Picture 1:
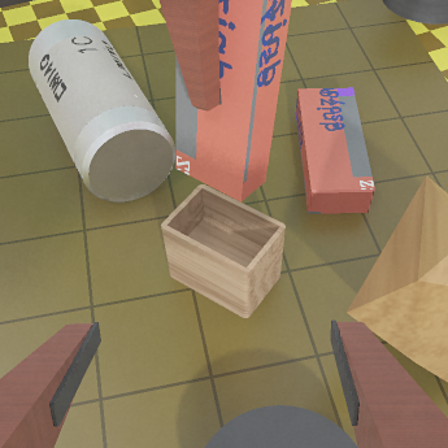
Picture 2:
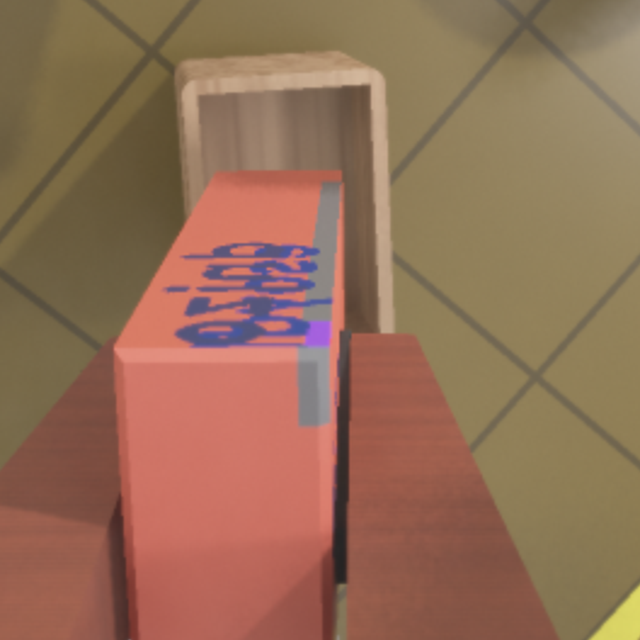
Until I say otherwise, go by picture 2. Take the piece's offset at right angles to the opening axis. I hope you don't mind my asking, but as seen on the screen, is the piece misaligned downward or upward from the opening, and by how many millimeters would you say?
Downward, 3.0 mm
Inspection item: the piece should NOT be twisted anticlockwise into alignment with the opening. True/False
False
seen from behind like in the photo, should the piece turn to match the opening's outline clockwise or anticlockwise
anticlockwise
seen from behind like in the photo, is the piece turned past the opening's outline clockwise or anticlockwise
clockwise
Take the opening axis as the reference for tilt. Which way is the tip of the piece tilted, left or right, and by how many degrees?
Right, 9 degrees
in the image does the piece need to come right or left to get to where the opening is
right
